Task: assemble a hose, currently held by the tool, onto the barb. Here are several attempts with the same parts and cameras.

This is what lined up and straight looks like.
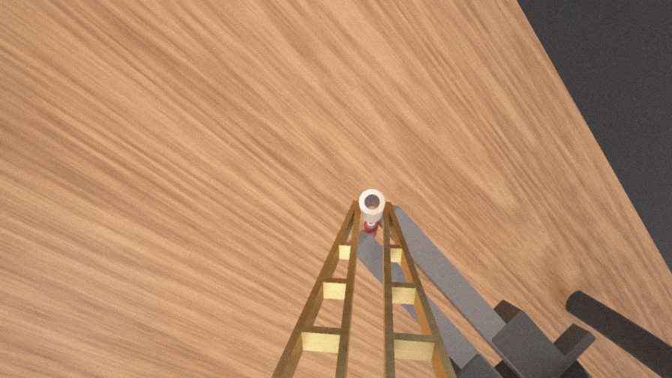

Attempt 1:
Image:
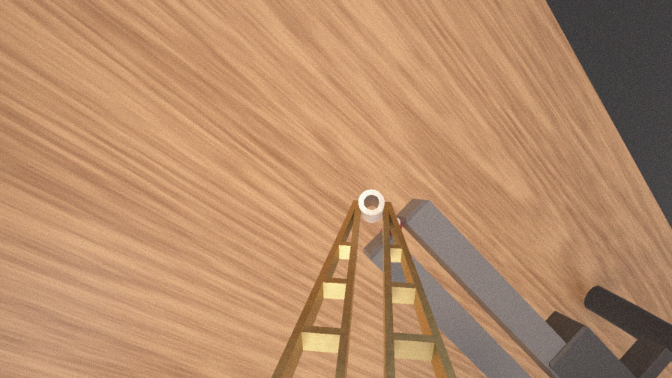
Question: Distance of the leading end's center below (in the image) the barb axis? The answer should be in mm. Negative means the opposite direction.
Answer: -3.6
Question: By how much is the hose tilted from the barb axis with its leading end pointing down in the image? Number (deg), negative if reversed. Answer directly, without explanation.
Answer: 0.0
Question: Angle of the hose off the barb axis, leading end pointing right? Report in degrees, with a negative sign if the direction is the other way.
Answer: 0.5
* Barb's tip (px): (395, 222)
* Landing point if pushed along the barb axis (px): (371, 212)
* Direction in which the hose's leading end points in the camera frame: [0.10, 0.18, 0.98]

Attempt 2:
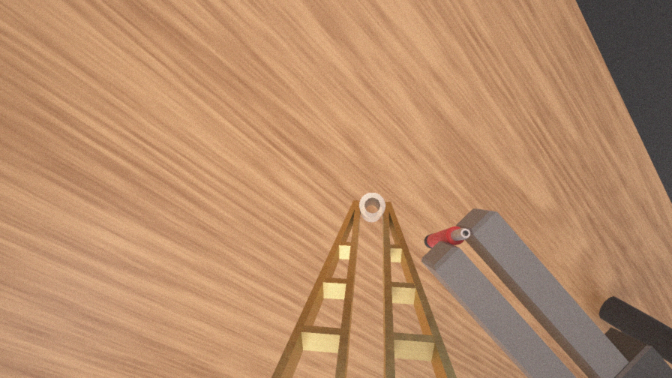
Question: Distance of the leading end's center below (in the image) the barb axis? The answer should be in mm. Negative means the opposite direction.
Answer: -8.1
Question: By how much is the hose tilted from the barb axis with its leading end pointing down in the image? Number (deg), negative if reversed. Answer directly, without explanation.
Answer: -2.8
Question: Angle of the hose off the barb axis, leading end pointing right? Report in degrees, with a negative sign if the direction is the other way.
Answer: -0.3
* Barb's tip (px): (465, 233)
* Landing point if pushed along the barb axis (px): (371, 211)
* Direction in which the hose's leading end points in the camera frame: [0.09, 0.14, 0.99]

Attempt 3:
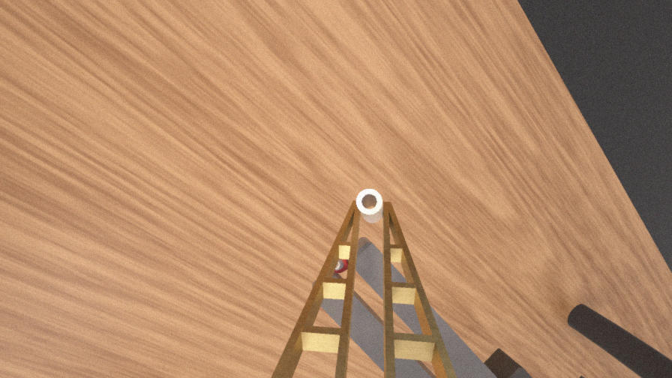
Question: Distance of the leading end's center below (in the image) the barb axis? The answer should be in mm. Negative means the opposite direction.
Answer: -19.1
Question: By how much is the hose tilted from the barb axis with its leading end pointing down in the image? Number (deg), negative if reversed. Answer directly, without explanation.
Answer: 0.4
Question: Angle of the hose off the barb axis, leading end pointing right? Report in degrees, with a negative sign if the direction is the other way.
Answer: 2.6
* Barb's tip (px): (335, 264)
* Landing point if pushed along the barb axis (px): (372, 215)
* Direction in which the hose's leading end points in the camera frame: [0.14, 0.19, 0.97]

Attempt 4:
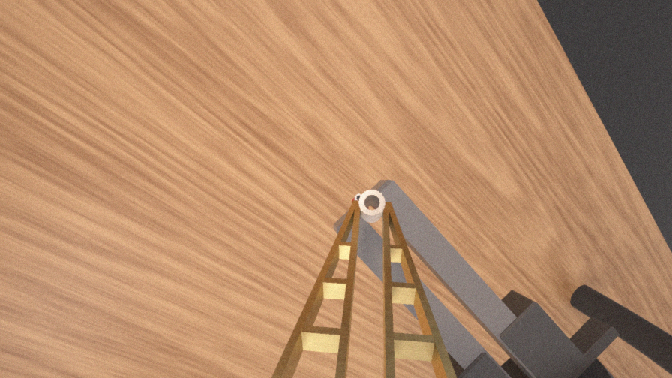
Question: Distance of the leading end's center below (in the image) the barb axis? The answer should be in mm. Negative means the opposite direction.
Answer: 7.0
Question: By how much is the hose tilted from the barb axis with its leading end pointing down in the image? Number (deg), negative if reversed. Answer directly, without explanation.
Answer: 0.0
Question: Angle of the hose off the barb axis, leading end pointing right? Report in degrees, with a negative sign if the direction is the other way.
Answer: 0.0
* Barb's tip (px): (359, 198)
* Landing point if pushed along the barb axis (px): (371, 215)
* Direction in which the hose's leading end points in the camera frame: [0.09, 0.18, 0.98]

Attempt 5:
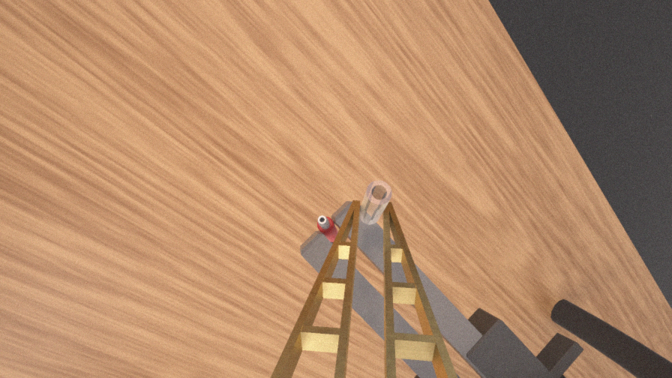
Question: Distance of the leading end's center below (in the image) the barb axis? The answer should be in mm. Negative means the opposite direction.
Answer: 0.0
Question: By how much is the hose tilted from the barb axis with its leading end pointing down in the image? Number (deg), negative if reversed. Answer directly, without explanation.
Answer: 6.0
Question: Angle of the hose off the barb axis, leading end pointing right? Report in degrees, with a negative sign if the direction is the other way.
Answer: -5.0
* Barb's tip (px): (322, 219)
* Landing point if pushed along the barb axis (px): (368, 219)
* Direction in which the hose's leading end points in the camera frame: [-0.03, 0.33, 0.94]

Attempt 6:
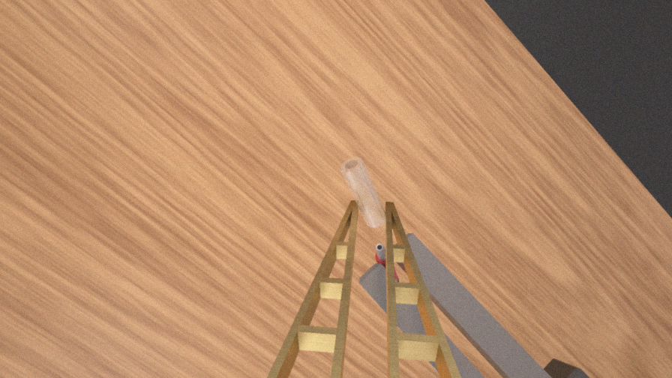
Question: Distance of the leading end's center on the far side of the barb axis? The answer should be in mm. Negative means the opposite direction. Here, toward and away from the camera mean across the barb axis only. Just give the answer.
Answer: 0.7
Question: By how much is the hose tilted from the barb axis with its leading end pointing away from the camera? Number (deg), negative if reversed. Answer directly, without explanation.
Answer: -28.9
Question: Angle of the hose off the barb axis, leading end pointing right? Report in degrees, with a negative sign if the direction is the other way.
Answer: 4.2
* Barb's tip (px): (379, 247)
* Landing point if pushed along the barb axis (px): (384, 243)
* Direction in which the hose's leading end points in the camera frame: [0.39, 0.76, 0.53]
